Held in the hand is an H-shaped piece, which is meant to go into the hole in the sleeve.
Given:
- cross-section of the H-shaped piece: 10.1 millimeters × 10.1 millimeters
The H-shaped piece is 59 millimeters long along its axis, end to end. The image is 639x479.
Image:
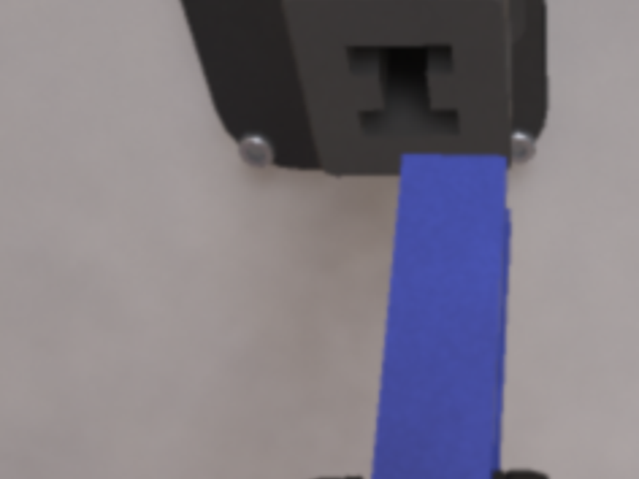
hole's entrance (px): (405, 92)
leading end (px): (459, 192)
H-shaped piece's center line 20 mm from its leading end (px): (447, 357)
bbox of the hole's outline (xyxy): [348, 45, 459, 136]
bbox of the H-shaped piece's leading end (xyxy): [405, 154, 510, 227]
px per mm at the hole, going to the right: 9.8
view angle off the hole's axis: 35°
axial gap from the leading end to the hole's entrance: 11.4 mm
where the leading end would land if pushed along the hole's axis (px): (460, 120)
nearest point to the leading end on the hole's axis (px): (400, 165)
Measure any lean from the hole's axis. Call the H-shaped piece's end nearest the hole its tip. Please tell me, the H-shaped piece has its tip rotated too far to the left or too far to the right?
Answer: Too far to the right.
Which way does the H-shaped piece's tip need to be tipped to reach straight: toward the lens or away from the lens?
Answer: Away from the lens, by 8°.
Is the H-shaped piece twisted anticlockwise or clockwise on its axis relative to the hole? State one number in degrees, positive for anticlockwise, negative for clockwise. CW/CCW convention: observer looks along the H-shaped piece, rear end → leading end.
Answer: 0
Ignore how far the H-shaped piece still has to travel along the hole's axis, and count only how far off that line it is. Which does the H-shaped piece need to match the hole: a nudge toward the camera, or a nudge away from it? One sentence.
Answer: It needs a nudge toward the camera.
